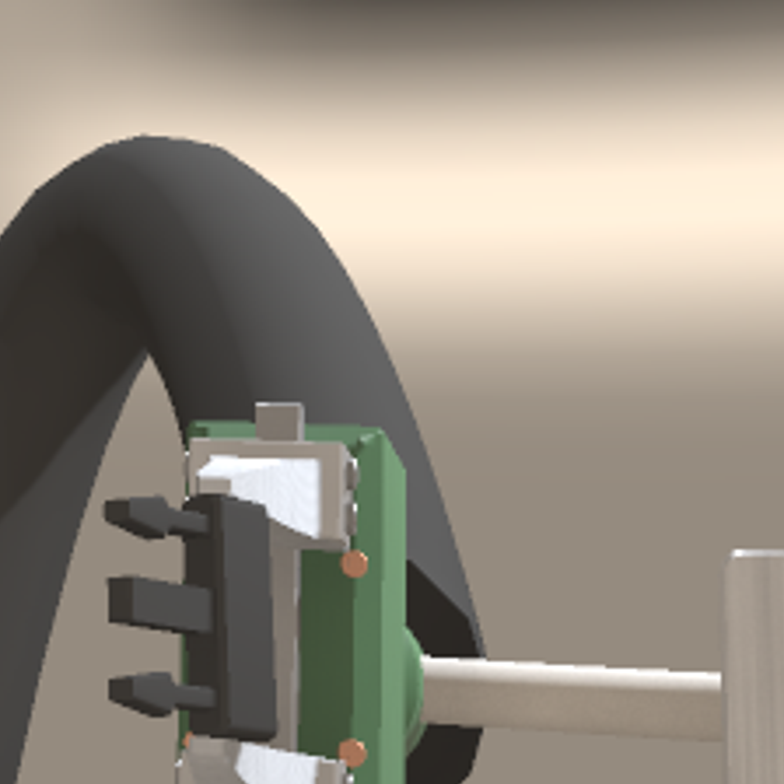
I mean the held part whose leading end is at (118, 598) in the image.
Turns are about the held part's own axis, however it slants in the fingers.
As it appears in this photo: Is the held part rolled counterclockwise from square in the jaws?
Yes
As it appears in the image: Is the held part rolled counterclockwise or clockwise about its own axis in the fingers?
Counterclockwise
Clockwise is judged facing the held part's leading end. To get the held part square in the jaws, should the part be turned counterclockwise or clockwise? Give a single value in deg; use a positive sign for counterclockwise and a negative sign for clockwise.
-5
